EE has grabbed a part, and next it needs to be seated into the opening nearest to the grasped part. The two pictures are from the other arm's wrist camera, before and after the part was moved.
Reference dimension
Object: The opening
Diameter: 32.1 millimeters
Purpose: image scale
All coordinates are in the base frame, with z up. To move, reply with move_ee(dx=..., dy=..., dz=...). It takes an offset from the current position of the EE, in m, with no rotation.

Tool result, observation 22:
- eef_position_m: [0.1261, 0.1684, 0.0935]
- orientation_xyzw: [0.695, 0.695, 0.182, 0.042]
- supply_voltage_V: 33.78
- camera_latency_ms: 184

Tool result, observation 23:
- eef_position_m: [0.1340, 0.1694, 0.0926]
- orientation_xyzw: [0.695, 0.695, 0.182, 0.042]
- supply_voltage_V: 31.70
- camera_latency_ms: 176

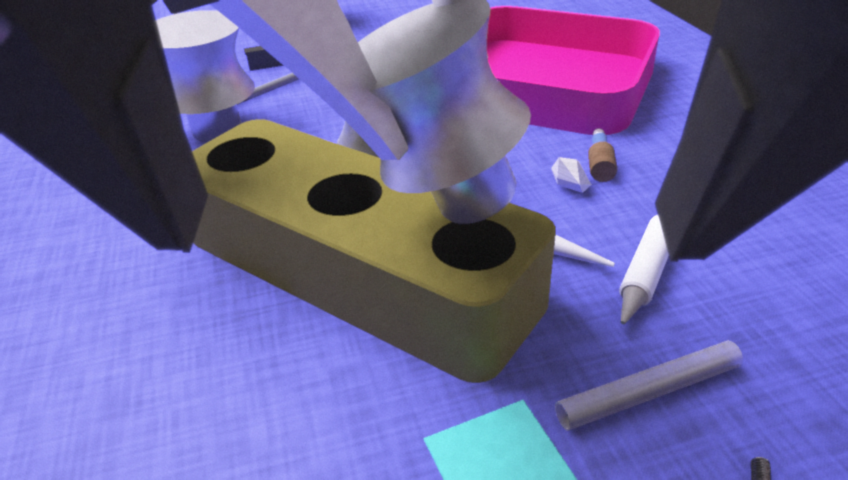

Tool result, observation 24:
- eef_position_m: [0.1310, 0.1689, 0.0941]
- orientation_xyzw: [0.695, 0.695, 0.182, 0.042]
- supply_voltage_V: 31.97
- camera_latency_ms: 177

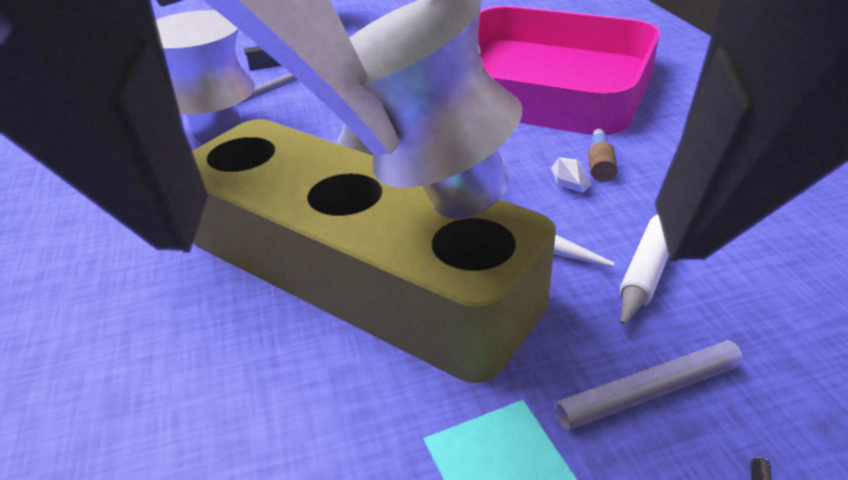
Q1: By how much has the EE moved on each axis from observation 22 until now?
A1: [0.0049, 0.0005, 0.0006]
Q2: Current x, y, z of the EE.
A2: [0.1310, 0.1689, 0.0941]
